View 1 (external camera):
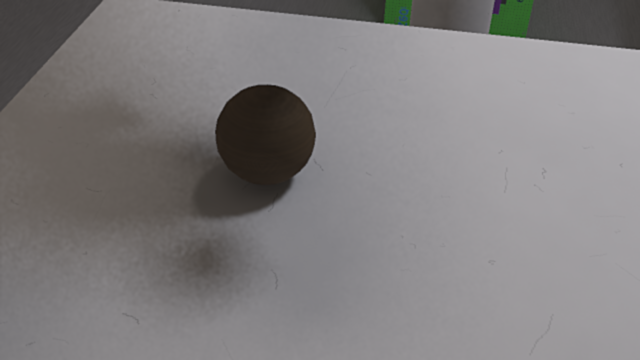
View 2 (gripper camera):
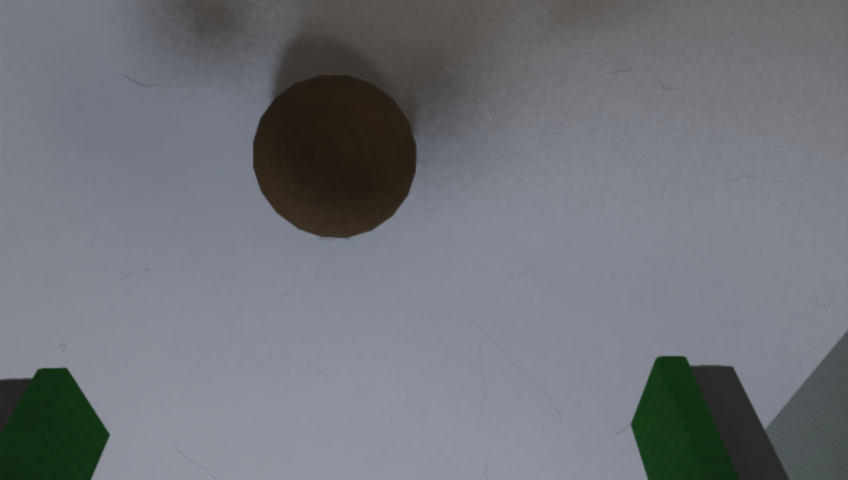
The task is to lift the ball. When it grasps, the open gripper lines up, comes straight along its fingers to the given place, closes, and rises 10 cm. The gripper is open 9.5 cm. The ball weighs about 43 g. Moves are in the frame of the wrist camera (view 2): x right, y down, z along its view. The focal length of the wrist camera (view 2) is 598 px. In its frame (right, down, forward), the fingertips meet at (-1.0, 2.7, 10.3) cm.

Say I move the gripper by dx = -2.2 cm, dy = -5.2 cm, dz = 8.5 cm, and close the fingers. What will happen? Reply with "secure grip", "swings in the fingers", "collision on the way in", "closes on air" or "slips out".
secure grip

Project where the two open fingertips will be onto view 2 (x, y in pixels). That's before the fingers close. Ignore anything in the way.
(171, 162) and (473, 156)

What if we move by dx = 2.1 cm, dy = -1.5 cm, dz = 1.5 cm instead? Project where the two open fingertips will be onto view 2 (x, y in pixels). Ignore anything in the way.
(239, 307) and (720, 298)

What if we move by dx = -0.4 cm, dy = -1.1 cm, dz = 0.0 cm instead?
(71, 340) and (620, 330)
